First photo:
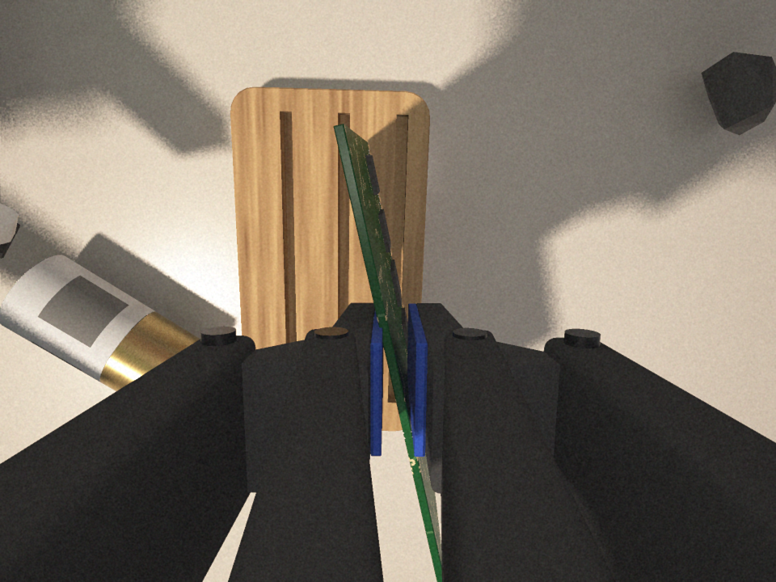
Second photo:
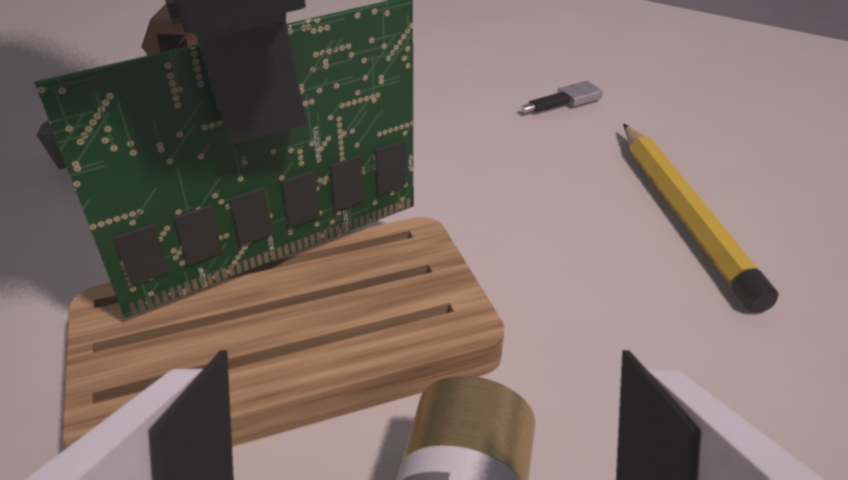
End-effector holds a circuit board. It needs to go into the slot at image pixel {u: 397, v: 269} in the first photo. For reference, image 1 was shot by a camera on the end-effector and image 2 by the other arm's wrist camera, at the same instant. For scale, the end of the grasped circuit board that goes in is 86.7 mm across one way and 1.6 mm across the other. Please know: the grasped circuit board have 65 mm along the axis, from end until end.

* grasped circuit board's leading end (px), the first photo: (396,290)
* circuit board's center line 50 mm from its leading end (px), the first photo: (396,353)
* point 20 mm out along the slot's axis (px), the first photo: (398,285)
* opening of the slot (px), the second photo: (262,267)
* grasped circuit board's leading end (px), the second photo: (281,255)
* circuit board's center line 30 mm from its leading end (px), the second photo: (267,165)
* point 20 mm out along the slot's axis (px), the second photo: (251,209)
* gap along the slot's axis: 2.6 mm
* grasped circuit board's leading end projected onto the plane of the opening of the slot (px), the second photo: (283,262)
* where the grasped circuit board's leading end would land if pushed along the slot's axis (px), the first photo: (396,288)
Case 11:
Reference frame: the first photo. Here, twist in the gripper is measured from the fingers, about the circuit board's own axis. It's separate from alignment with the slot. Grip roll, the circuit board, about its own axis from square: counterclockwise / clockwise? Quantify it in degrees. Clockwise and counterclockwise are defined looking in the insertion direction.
counterclockwise, 12.3°
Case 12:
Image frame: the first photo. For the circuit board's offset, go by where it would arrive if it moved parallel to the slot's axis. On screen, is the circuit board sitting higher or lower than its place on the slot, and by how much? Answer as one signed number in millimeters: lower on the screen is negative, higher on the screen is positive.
-5.8 mm
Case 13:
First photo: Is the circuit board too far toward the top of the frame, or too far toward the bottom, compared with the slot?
Too far toward the bottom
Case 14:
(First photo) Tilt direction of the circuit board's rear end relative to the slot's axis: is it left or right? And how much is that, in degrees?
left, 0.4°
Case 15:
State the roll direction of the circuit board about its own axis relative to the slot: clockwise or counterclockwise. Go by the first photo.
counterclockwise
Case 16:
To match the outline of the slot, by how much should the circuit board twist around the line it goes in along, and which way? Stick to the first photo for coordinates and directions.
Clockwise, 13.5°.
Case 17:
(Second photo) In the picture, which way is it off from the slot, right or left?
right
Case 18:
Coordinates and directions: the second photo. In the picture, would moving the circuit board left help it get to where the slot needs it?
Yes
